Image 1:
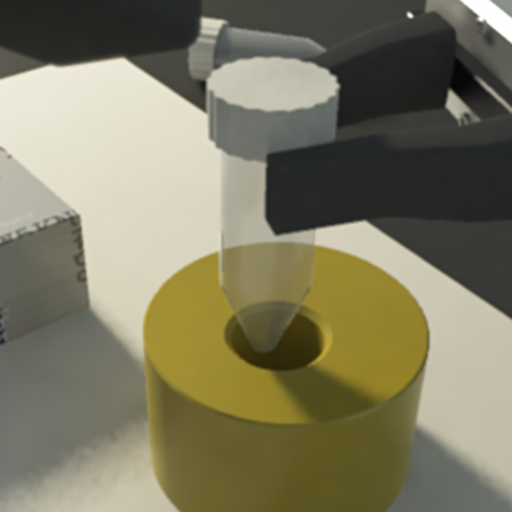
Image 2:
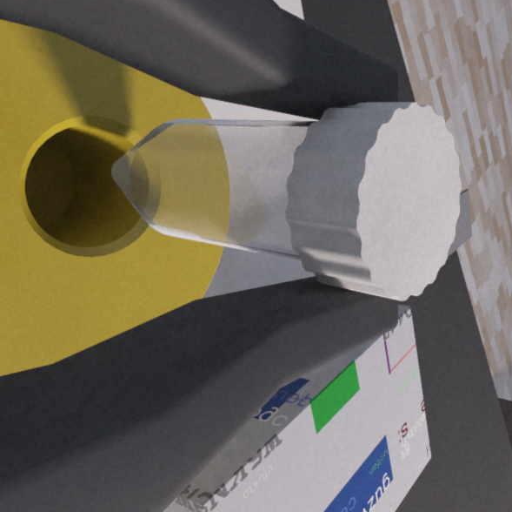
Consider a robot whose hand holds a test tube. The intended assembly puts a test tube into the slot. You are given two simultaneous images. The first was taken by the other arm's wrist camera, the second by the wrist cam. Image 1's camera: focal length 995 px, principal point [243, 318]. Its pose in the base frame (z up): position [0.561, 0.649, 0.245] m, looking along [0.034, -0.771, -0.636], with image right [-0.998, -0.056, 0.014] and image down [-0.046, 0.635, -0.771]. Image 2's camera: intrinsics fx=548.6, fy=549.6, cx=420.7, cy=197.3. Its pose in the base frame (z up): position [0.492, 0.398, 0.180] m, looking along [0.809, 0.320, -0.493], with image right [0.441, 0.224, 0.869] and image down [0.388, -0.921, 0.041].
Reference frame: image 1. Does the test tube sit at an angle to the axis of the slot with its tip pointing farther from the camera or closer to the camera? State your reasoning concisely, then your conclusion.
If it were straight, the test tube would be seen about 49° from end-on
It's seen about 52° from end-on
Its back end leans 52 - 49 = 3° farther from the camera, so its tip points closer to the camera
Answer: closer
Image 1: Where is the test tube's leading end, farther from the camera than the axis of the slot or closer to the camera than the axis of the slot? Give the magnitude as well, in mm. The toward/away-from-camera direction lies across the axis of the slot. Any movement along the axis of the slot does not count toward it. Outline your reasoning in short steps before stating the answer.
Image 1: tip at [263, 345], slot at [278, 334]
Image 2: tip at [124, 171], slot at [98, 186]
Let g be the gap along the axis, d the offset away from image 1's camera, and s the offset to the right in image 1
s ≈ -4.2 mm
In image 1 it looks -3.5 mm out along the axis: 0.76 g + 0.65 d + 0.01 s = -3.5
In image 2 it looks -3.9 mm across the axis (down is positive): 0.94 d - 0.35 s = -3.9
Solving: g = 0.3 mm, d = -5.7 mm
Answer: closer, 5.7 mm
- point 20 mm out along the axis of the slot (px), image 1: [280, 280]
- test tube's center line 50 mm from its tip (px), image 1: [268, 196]
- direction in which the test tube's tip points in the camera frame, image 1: [-0.02, 0.80, 0.60]
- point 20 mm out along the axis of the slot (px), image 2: [152, 189]
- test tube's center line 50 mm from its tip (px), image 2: [276, 187]
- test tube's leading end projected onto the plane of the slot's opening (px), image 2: [123, 171]
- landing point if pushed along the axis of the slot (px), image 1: [263, 346]
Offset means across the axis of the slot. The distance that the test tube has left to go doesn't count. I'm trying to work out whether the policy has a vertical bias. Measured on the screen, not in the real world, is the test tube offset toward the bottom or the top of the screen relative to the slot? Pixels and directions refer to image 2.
Top
